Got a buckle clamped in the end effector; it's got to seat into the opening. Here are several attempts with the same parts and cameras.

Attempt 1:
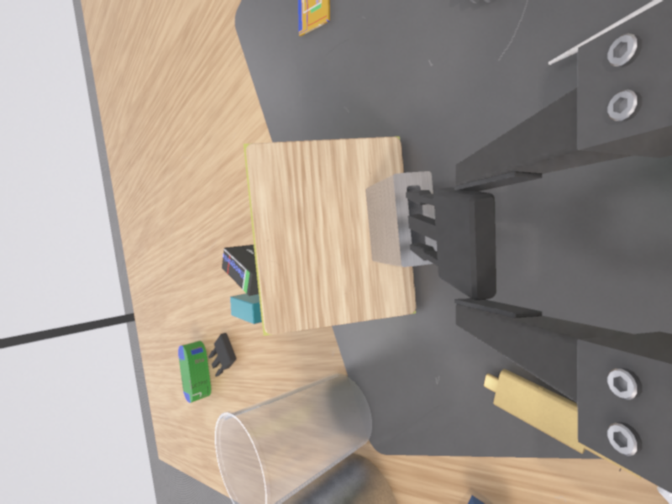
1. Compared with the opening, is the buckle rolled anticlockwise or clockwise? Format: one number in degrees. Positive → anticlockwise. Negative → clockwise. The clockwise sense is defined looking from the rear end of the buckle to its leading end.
4
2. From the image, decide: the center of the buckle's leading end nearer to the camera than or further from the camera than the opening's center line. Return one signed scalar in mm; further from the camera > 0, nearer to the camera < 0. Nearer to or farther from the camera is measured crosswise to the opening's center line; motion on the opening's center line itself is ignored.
-4.0
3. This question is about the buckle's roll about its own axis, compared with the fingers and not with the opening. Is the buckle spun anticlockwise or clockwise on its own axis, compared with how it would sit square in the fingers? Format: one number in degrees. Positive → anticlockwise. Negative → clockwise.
10
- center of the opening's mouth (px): (416, 218)
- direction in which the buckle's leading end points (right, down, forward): [-0.22, -0.22, 0.95]

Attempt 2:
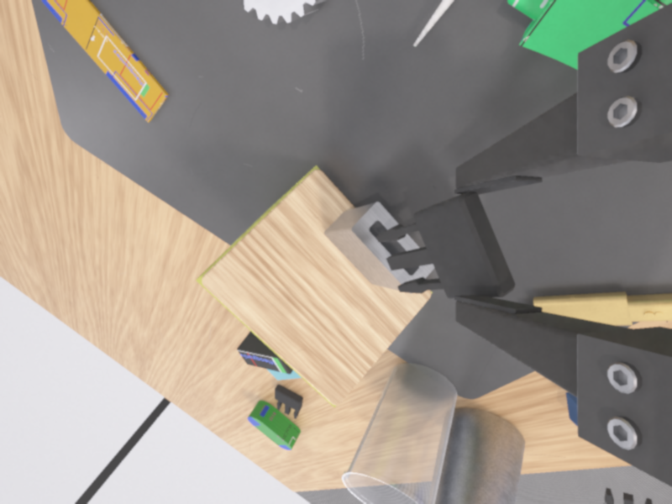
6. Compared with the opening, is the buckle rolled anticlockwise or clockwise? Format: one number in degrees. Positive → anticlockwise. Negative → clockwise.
-22
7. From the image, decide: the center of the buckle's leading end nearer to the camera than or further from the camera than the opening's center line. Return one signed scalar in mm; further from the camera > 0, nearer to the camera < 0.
-4.7
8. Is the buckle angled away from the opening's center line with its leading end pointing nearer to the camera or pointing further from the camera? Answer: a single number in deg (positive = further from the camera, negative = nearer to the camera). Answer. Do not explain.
-8
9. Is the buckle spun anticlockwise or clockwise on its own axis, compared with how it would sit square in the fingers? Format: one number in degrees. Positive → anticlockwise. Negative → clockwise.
22
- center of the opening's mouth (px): (394, 248)
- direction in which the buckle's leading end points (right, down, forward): [-0.43, 0.15, 0.89]

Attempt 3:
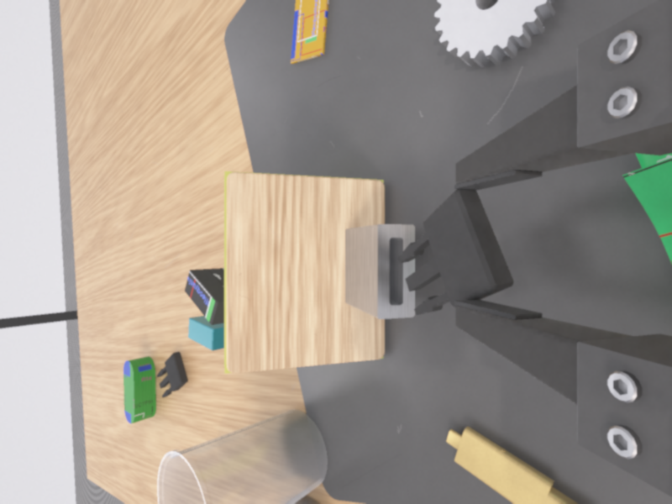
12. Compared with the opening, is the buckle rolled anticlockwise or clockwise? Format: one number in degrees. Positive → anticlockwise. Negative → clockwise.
8
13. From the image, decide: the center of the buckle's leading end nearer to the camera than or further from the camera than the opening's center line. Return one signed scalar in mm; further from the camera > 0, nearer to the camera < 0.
3.0
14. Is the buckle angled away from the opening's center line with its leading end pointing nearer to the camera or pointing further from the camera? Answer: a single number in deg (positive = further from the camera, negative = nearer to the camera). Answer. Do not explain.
6
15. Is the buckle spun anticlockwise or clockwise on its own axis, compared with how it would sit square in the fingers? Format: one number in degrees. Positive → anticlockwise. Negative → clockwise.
9
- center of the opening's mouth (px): (396, 271)
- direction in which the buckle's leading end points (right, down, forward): [-0.24, 0.37, 0.89]

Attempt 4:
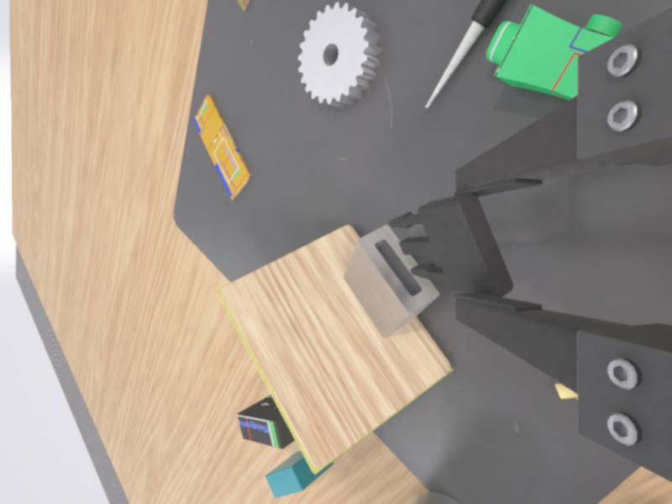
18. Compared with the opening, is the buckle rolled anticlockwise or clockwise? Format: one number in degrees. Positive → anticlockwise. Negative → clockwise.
-1
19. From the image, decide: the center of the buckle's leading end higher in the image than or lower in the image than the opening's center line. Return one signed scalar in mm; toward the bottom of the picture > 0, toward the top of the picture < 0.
-2.8
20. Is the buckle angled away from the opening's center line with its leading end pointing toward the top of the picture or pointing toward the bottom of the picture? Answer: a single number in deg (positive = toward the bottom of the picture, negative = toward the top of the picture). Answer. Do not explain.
-26
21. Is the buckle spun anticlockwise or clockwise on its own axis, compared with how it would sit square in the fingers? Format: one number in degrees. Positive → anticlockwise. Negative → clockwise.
26
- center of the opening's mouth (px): (397, 266)
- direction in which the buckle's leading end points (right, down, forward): [-0.30, 0.00, 0.96]

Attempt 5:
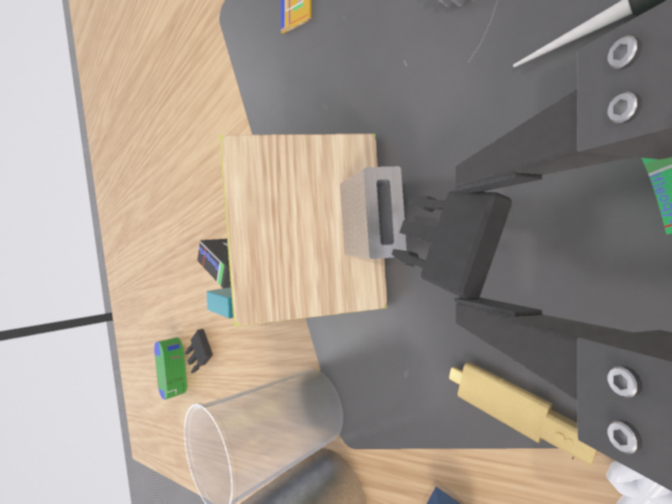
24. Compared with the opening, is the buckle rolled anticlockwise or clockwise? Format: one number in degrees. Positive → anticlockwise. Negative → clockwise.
-20
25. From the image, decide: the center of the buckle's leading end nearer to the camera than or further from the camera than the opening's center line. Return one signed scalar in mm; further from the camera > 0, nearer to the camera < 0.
2.7
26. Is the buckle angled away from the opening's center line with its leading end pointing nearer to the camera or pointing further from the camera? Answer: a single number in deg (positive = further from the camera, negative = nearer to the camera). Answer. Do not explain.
-2
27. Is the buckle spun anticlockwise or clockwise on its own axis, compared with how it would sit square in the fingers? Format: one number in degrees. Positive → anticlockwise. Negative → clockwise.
-16
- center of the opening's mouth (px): (385, 212)
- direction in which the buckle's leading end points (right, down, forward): [-0.29, -0.15, 0.94]

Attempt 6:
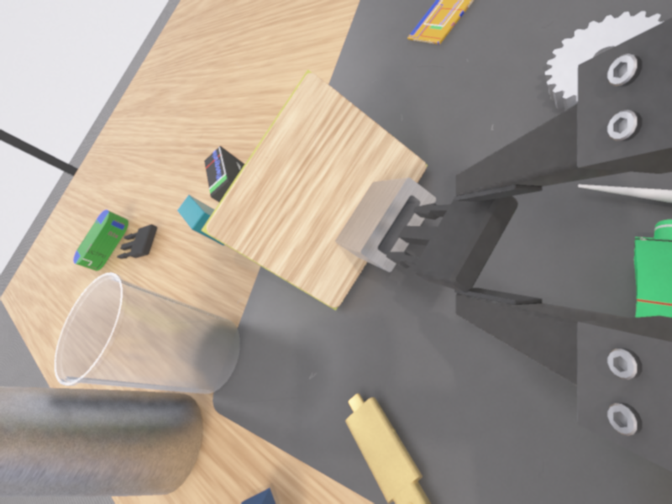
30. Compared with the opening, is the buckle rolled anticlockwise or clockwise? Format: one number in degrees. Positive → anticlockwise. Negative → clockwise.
0
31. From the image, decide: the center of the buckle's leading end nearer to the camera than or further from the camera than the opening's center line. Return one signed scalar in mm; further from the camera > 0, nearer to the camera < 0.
-2.3
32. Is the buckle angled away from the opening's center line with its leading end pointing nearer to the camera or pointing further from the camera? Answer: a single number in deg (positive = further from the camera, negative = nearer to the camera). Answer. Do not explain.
-1
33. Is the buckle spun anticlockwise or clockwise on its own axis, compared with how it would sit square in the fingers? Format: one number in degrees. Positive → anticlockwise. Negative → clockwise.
-32
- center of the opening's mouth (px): (399, 225)
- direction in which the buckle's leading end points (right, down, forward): [-0.30, -0.06, 0.95]

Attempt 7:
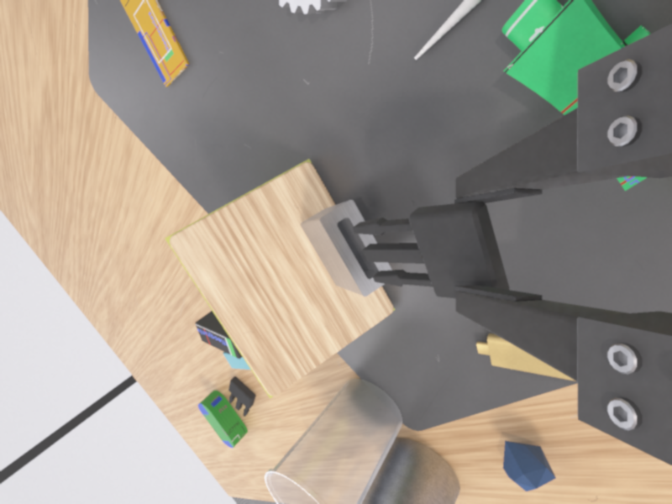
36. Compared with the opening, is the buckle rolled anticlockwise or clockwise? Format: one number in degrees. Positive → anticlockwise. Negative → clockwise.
-1
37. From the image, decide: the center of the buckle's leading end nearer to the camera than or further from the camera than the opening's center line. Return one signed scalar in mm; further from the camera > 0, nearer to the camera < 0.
-2.3
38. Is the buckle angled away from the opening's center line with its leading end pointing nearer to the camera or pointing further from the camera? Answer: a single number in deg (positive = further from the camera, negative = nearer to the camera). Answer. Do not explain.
-25
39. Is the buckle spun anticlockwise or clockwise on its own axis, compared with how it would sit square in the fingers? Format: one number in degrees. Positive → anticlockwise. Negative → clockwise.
30
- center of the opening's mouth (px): (358, 248)
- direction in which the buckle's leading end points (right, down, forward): [-0.67, 0.01, 0.74]

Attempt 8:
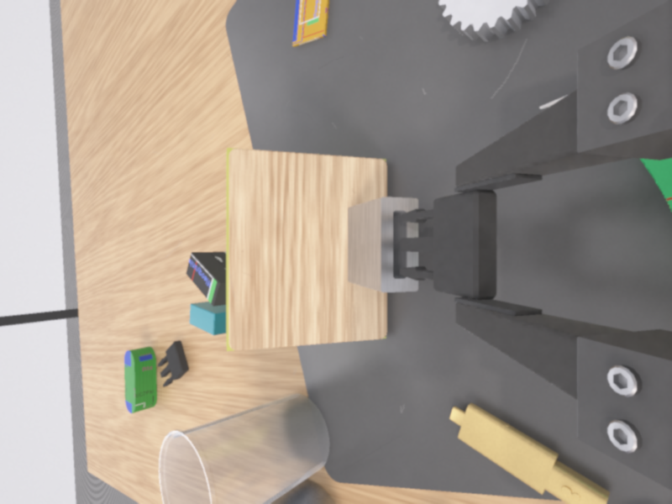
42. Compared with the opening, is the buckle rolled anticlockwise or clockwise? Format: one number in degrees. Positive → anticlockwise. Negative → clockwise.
0
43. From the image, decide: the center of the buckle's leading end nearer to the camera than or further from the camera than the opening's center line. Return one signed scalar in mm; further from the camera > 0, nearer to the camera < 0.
0.0
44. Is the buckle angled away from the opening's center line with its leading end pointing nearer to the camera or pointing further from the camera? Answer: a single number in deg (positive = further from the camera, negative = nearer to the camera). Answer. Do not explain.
0
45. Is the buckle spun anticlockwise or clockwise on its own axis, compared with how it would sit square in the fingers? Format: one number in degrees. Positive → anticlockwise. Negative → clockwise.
0
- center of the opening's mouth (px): (399, 244)
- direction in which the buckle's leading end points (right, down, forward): [-0.30, 0.00, 0.96]
